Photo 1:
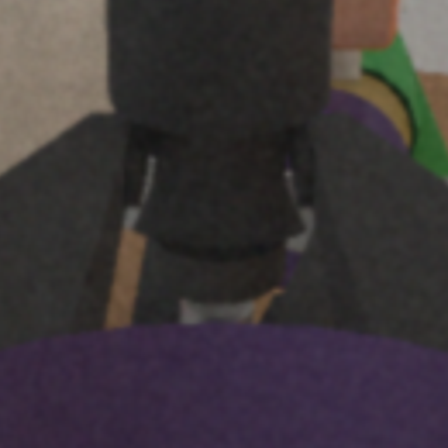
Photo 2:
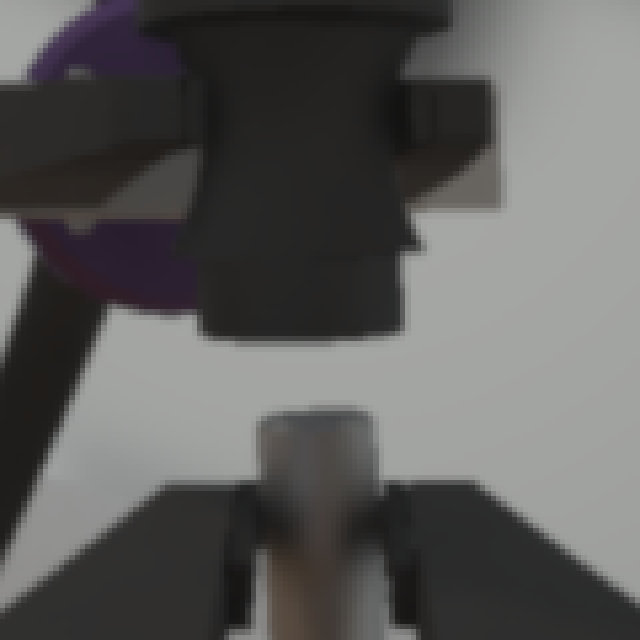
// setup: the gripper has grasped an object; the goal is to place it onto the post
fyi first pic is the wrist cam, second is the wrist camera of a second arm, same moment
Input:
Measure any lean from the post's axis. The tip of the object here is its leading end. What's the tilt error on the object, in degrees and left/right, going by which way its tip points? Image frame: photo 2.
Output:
2° left

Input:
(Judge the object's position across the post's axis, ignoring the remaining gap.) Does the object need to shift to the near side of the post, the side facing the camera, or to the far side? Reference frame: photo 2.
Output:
near

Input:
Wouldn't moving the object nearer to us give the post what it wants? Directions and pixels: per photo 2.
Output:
Yes

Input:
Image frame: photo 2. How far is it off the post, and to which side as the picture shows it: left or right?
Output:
1 mm to the left

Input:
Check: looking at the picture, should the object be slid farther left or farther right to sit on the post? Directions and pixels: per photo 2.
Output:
Farther right

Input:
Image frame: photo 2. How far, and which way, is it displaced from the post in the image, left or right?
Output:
1 mm left
